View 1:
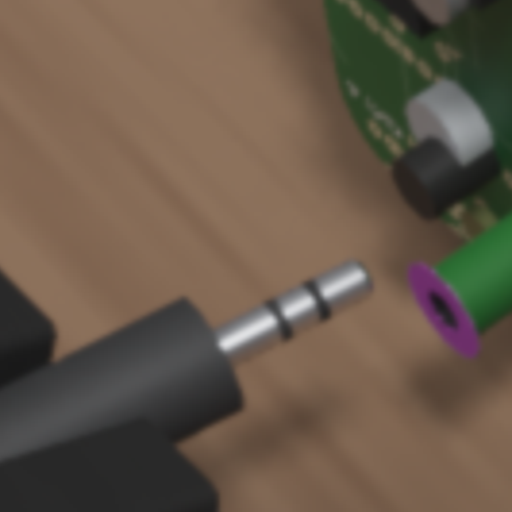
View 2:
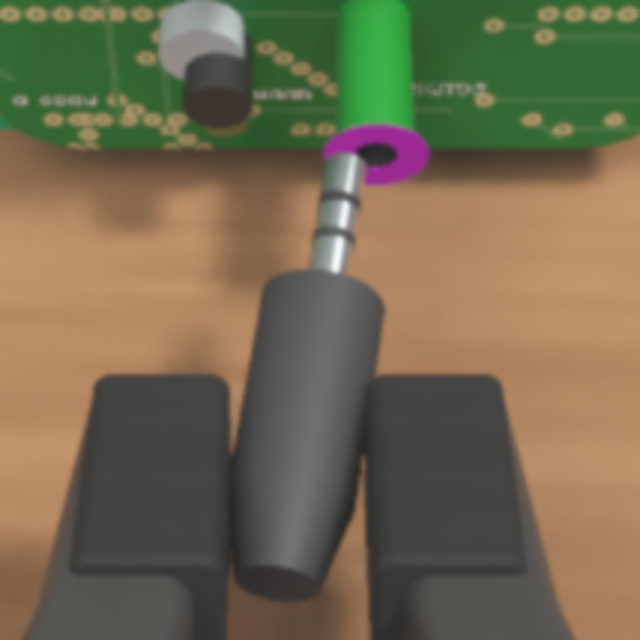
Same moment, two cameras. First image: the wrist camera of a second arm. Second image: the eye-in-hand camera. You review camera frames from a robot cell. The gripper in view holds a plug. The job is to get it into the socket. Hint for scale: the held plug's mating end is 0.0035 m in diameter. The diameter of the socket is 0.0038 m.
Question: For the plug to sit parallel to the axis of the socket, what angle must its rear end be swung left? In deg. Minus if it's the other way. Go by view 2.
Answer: -8
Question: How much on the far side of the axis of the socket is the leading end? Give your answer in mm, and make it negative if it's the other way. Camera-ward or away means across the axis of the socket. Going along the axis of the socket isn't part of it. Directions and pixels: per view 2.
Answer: -6.4
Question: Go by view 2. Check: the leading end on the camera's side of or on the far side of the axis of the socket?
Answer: Camera's side
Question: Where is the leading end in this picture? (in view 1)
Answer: [365, 275]
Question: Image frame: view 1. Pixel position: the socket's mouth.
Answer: [443, 310]
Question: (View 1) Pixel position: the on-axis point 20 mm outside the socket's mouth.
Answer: [251, 443]
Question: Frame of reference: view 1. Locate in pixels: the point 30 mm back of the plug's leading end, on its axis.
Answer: [32, 446]
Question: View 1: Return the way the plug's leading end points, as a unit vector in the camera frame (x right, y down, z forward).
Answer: [0.83, -0.49, 0.27]
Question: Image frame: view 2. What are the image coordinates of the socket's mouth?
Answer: [376, 155]
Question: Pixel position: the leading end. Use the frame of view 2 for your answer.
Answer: [346, 160]
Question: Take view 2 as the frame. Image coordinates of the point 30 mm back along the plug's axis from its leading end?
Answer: [294, 480]
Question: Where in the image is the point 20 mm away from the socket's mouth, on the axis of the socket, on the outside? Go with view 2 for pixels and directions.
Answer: [380, 354]
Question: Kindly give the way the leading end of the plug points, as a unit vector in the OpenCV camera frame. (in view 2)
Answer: [0.14, -0.86, 0.49]
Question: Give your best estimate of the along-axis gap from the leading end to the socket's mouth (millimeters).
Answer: 5.1 mm
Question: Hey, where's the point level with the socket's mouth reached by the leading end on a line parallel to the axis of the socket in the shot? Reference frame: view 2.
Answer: [346, 111]
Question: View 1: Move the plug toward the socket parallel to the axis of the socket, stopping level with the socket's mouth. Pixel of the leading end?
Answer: [415, 241]
